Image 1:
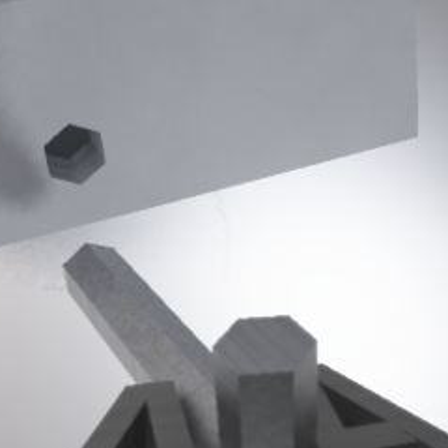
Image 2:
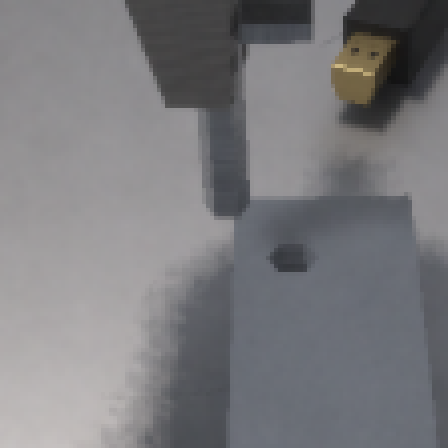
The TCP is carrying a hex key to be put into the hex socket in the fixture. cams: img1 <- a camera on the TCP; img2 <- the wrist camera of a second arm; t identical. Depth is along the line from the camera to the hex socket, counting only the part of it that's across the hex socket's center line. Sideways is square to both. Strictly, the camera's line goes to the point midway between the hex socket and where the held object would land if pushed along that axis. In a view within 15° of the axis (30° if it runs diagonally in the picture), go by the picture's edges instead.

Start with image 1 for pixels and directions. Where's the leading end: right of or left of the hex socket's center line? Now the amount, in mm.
4 mm left
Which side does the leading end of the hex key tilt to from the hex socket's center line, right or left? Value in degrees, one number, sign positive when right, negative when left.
-9
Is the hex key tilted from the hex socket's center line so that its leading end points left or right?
left
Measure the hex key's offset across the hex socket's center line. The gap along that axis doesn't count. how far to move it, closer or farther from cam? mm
closer, 9 mm
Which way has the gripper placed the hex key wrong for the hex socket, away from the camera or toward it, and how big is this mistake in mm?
Away from the camera, 9 mm.
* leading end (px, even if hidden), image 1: (89, 268)
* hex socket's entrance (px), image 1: (75, 154)
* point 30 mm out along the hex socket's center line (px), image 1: (146, 288)
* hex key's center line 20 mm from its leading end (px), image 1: (170, 365)
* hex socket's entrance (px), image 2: (293, 257)
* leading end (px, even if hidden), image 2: (227, 205)
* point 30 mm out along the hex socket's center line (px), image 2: (288, 94)
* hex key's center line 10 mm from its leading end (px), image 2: (224, 158)
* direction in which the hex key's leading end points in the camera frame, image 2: [-0.01, 0.69, 0.72]
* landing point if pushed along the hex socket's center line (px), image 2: (230, 251)
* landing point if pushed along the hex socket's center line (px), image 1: (73, 232)
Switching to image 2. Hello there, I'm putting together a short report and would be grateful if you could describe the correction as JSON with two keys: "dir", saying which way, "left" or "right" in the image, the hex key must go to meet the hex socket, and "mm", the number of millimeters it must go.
{"dir": "right", "mm": 9}
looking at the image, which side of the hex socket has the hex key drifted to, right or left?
left
